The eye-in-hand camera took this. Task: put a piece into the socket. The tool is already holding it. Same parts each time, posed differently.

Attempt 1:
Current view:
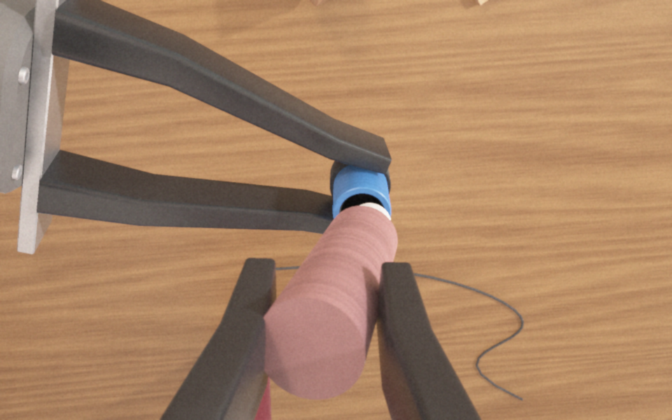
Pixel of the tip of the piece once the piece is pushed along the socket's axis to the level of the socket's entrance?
(369, 214)

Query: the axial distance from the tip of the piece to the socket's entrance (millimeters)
5.5

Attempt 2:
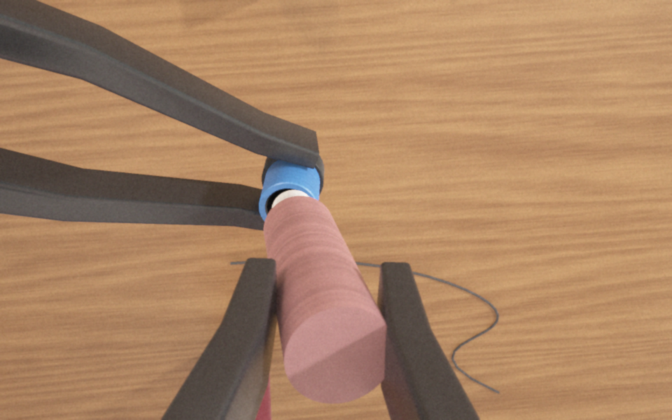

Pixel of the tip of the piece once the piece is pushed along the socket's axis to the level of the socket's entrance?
(293, 206)

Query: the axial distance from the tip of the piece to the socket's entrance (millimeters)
2.1

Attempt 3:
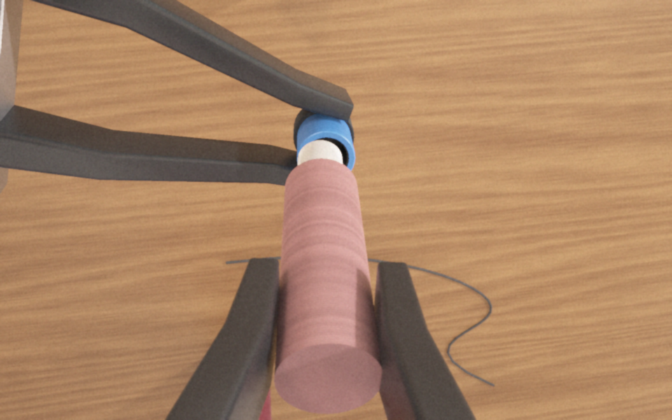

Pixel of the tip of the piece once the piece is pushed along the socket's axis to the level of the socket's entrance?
(318, 145)

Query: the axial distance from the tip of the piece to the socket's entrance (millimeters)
11.8
